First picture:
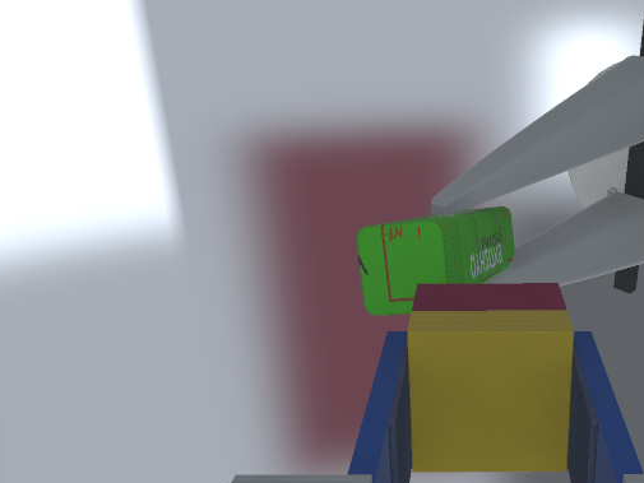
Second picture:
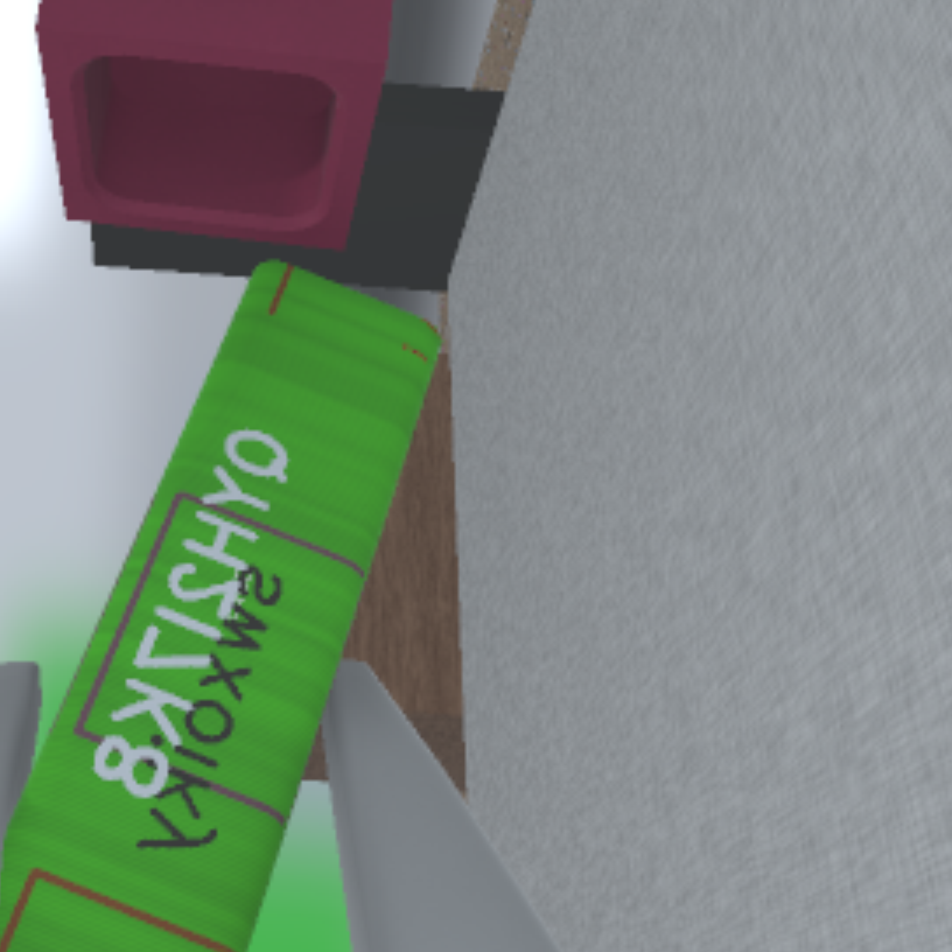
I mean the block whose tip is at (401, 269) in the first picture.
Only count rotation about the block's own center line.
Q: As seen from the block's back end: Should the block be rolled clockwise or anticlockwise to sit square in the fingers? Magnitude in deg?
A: Anticlockwise, 12°
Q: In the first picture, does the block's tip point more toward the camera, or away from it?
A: Toward
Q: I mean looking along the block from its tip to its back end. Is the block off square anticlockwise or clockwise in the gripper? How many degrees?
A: Anticlockwise, 12°
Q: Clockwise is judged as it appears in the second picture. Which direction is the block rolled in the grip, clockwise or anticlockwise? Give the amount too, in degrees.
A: Clockwise, 12°
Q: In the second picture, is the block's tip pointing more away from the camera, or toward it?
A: Away
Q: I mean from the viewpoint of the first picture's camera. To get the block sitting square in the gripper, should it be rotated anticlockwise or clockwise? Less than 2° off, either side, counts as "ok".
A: Clockwise
